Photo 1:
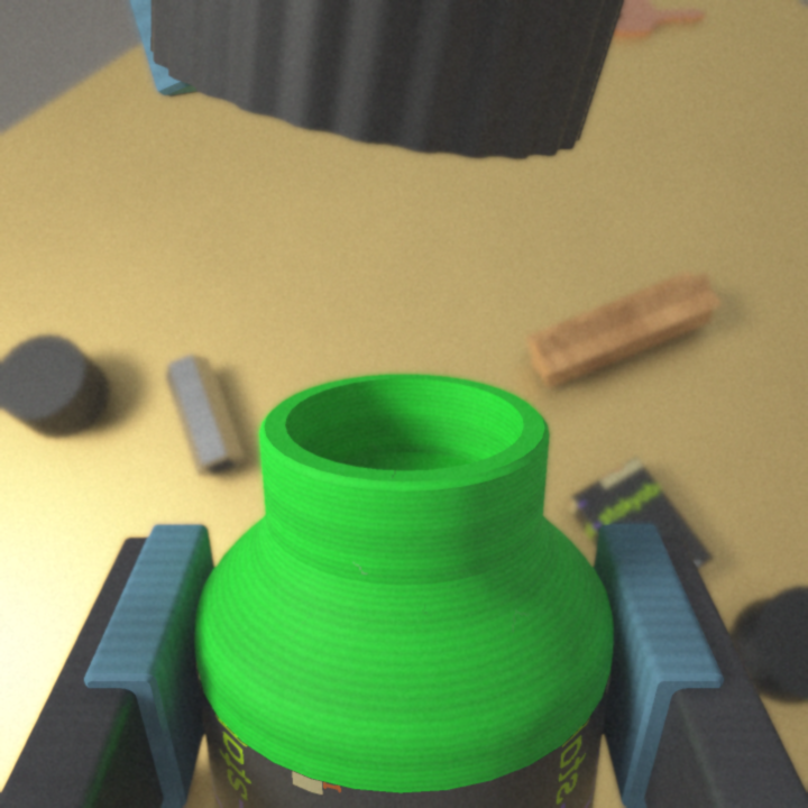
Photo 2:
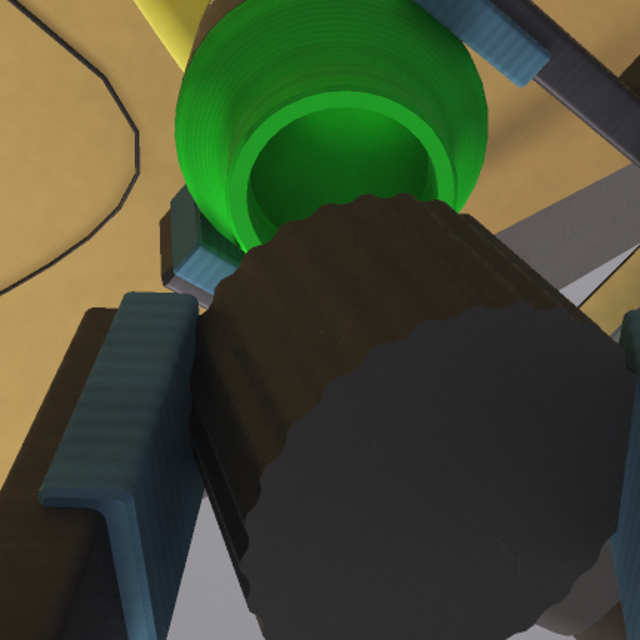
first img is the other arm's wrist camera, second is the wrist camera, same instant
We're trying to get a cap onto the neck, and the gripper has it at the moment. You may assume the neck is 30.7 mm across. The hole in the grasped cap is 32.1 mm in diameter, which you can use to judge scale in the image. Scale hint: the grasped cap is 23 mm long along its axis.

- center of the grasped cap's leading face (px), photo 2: (362, 360)
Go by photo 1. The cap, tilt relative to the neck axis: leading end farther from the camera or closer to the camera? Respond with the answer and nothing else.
farther
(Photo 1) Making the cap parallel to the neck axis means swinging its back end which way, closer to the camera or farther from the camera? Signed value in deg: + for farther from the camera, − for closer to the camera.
13
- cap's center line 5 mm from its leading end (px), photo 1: (384, 23)
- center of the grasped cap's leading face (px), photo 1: (373, 85)
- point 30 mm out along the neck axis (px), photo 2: (360, 317)
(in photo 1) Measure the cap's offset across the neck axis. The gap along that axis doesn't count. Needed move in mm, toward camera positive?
-2 mm
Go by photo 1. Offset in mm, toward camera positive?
2 mm
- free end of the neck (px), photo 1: (404, 417)
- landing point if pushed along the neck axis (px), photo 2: (343, 222)
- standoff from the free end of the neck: 33 mm
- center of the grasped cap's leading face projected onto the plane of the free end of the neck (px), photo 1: (377, 426)
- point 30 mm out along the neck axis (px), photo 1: (405, 116)
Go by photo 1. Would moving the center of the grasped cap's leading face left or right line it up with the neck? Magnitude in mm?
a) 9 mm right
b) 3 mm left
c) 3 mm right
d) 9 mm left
c
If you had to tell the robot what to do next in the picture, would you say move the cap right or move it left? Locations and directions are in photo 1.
I'd say move it right.
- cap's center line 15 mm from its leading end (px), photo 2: (423, 448)
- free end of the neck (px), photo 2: (343, 197)
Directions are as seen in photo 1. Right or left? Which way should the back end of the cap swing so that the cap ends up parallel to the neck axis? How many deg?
11° left
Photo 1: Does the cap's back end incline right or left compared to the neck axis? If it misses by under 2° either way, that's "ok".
right
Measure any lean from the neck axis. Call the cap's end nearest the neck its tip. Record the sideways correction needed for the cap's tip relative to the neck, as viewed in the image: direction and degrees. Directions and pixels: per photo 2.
Right, 17°
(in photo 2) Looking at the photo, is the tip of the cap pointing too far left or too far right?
It's pointing too far left.
